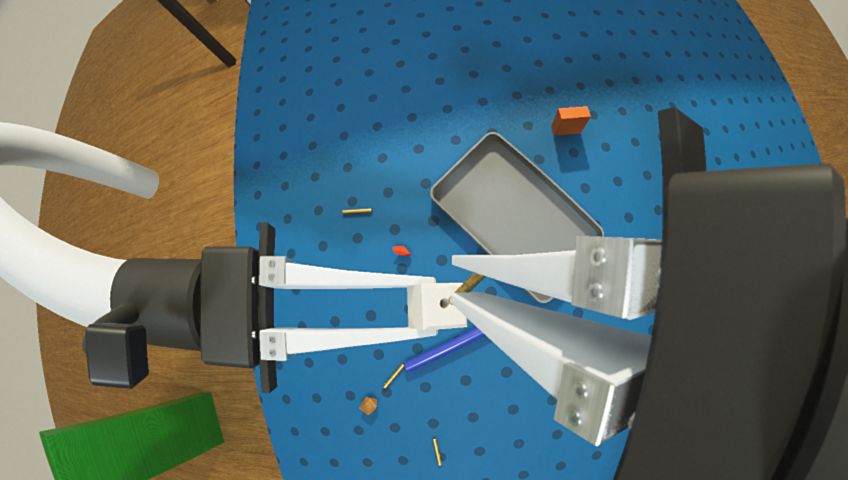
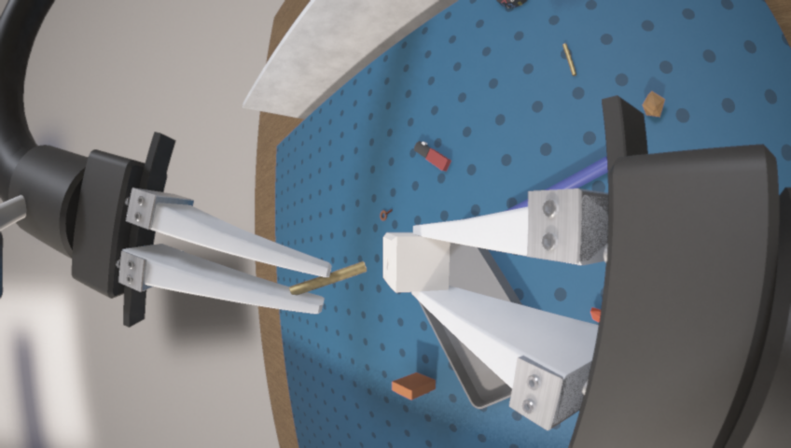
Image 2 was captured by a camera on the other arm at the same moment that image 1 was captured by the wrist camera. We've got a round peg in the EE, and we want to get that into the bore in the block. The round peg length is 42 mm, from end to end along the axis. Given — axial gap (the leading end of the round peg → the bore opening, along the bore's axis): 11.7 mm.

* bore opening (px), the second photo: (387, 263)
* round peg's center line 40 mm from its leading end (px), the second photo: (293, 290)
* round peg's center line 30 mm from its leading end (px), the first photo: (474, 279)
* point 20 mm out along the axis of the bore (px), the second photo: (349, 263)
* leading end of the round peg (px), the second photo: (365, 266)

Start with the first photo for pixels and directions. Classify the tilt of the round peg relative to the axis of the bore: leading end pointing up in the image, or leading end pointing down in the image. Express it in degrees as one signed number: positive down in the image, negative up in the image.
18.9

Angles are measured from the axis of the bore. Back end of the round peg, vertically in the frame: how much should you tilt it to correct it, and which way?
18.9°, down
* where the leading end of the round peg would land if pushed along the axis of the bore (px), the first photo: (443, 301)
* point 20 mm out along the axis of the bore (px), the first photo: (460, 302)
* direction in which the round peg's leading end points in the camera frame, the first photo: [-0.30, 0.51, 0.80]

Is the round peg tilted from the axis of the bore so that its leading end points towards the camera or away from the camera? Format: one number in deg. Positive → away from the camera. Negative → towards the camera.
1.5
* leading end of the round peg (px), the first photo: (452, 301)
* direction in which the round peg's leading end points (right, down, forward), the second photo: [0.93, -0.32, 0.21]
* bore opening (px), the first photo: (444, 303)
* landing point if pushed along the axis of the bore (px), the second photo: (387, 265)
